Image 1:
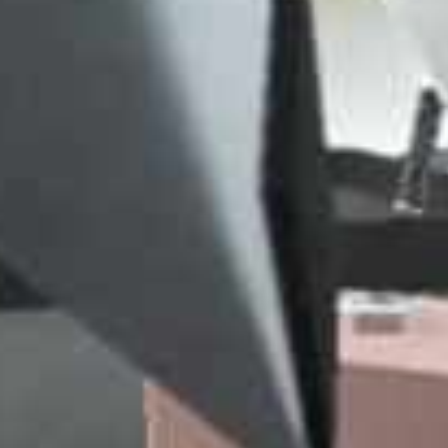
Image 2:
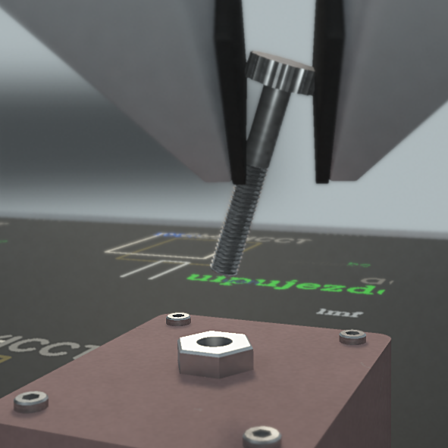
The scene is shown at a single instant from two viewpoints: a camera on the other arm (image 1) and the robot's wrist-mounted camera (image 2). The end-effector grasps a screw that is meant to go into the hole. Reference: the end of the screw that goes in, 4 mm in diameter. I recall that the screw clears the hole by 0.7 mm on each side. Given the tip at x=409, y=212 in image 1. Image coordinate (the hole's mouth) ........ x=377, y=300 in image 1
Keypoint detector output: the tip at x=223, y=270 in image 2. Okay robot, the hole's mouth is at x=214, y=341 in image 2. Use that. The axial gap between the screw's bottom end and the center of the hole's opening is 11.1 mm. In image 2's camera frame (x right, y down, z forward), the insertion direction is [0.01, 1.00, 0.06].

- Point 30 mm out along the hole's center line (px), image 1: x=379, y=60
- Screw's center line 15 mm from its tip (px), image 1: x=432, y=97
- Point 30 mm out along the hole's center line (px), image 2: x=211, y=133
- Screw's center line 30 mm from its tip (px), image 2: x=285, y=61
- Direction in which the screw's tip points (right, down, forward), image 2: [-0.27, 0.94, 0.22]
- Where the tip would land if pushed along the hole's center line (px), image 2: x=224, y=349
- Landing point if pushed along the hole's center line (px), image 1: x=408, y=298
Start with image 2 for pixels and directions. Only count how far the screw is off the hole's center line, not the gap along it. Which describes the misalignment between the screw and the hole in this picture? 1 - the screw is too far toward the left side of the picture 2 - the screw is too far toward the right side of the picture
2
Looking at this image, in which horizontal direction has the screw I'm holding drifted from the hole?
To the right.
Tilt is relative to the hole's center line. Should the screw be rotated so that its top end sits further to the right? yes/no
no
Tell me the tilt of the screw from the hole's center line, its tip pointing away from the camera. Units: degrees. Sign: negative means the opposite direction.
10
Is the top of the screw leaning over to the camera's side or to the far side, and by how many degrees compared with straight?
To the camera's side, 10 degrees.
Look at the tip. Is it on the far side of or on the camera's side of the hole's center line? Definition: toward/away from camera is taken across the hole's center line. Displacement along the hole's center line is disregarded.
Camera's side
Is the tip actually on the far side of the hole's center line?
No
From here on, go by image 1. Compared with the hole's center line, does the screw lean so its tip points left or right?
Left
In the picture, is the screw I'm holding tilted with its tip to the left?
Yes
